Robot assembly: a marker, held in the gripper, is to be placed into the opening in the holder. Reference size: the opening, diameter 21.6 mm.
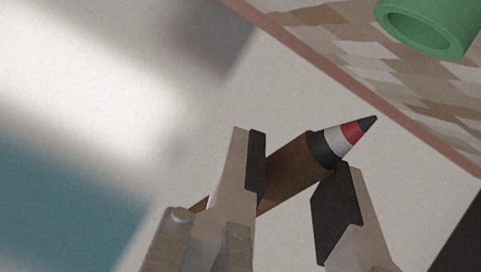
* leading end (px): (376, 117)
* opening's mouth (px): (416, 34)
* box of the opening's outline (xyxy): [386, 14, 448, 52]
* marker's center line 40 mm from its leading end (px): (283, 174)
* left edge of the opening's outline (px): (385, 18)
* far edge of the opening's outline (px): (410, 43)
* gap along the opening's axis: 28.1 mm
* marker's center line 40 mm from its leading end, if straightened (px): (311, 221)
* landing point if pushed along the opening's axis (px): (423, 41)

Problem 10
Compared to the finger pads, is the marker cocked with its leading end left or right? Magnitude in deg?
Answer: right, 26.1°

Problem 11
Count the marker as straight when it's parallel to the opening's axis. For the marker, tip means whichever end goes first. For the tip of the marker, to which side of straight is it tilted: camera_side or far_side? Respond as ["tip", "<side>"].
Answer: ["tip", "camera_side"]

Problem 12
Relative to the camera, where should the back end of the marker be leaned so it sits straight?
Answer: Toward the camera

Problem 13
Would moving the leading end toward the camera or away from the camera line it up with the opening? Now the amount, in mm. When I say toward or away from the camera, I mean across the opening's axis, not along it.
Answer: toward, 2.8 mm

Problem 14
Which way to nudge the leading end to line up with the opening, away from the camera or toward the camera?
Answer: toward

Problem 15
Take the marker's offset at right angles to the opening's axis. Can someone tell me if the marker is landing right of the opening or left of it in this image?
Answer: It's landing right of it.

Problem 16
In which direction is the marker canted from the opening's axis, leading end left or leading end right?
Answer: right

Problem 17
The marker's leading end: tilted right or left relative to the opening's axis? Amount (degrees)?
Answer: right, 25.8°
